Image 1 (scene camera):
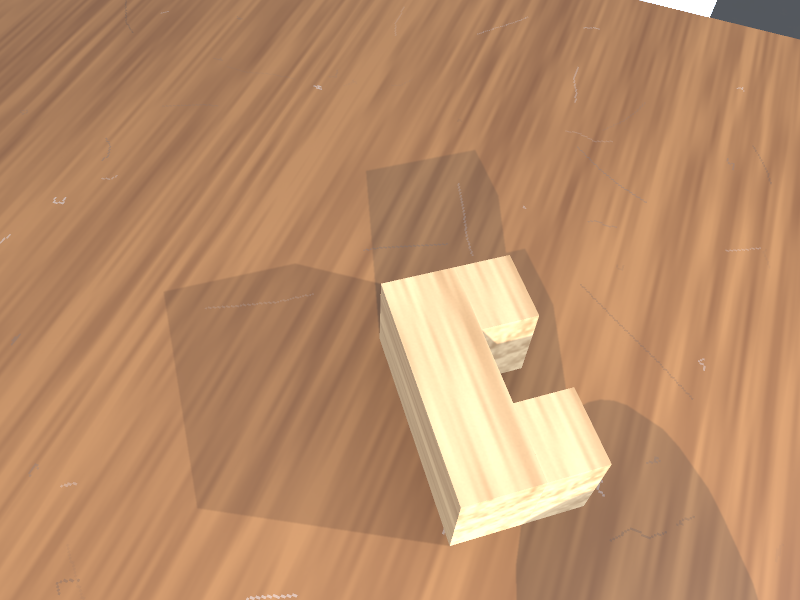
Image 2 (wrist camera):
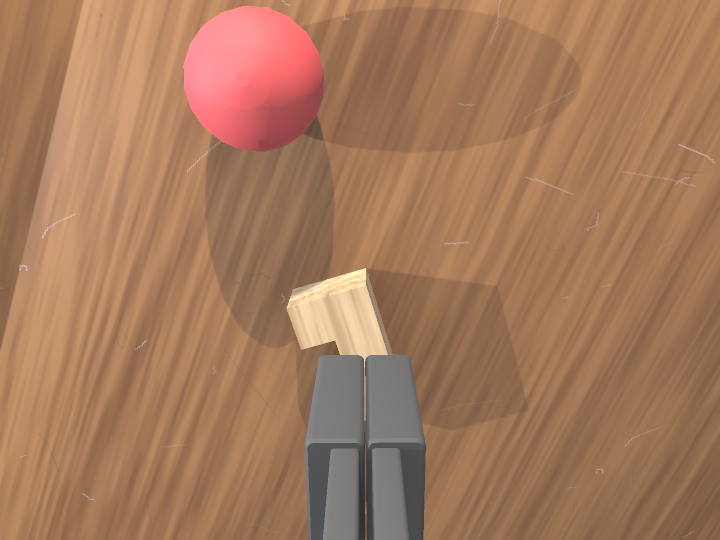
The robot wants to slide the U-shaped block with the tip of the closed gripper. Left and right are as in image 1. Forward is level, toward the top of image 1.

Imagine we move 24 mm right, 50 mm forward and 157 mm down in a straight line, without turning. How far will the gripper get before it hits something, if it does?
All the way
